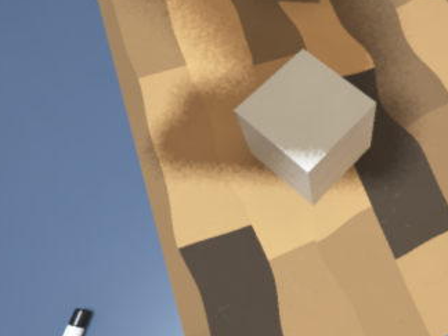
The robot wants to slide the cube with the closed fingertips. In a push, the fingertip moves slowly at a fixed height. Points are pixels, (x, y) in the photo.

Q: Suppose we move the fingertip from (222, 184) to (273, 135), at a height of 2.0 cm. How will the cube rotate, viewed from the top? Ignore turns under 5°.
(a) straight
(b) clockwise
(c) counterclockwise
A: b
